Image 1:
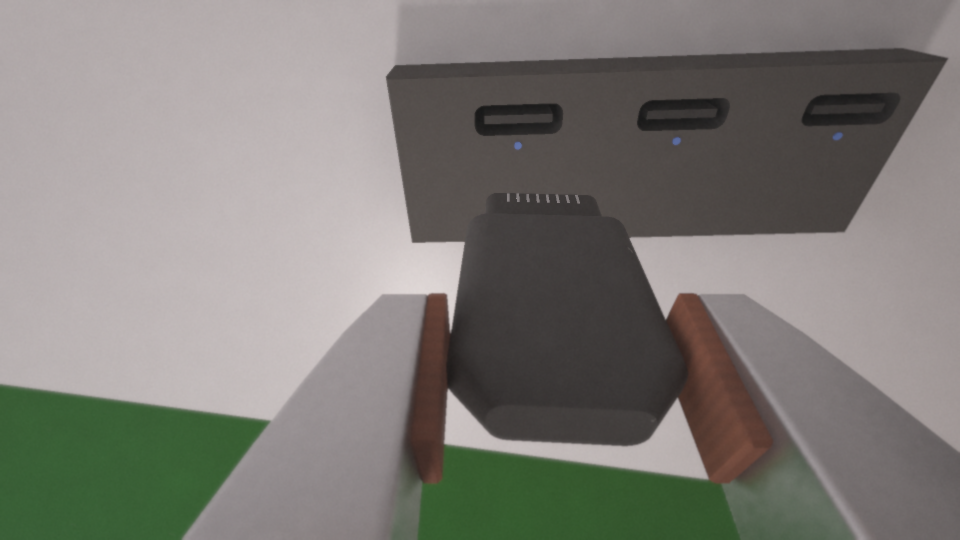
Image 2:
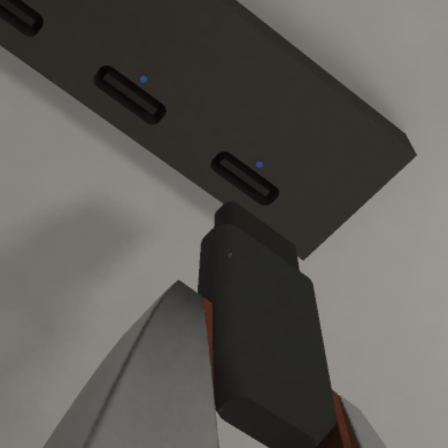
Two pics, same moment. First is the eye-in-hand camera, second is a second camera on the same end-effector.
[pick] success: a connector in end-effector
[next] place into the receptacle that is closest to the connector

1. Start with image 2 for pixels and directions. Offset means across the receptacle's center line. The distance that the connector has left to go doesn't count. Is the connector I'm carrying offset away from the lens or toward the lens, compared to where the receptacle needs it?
It's offset toward the lens.

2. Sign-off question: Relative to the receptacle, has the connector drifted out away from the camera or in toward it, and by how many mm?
In toward the camera, 6.7 mm

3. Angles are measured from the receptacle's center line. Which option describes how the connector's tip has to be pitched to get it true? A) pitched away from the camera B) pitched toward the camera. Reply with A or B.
A

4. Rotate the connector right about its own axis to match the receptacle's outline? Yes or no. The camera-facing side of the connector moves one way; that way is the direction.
no

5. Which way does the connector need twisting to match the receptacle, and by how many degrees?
Counterclockwise, 2°

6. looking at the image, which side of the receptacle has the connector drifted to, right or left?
right
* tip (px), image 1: (540, 209)
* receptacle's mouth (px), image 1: (518, 120)
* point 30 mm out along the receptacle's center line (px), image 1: (529, 166)
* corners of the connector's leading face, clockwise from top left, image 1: (485, 191), (598, 194), (592, 226), (485, 223)
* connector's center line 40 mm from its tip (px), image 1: (560, 362)
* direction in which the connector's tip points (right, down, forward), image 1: [0.05, -0.60, 0.80]
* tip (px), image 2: (255, 232)
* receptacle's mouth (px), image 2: (245, 179)
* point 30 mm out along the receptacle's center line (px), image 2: (244, 242)
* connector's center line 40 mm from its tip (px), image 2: (264, 380)
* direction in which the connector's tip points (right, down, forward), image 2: [0.04, -0.39, 0.92]
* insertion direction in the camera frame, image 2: [0.07, -0.35, 0.93]
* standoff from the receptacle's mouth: 35.0 mm
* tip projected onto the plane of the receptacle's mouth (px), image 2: (254, 159)
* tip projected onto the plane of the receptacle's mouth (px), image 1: (525, 146)

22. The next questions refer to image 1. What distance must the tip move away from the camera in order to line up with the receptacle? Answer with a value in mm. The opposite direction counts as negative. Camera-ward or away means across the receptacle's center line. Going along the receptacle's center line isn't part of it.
-7.3

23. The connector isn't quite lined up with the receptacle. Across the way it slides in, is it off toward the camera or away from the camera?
away

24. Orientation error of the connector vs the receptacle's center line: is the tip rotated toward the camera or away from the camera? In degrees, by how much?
away, 1°
